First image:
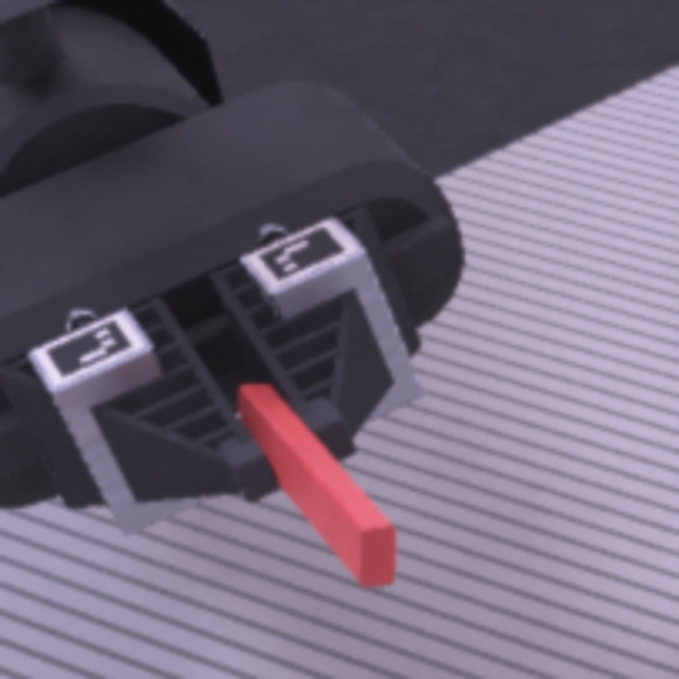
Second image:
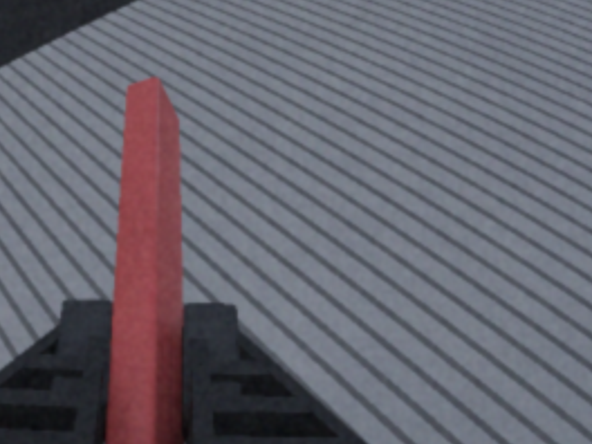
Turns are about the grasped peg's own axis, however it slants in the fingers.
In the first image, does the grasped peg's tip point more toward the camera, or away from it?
Toward
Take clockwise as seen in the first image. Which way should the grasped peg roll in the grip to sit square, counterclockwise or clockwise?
Counterclockwise
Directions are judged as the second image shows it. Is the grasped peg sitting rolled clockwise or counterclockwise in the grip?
Counterclockwise
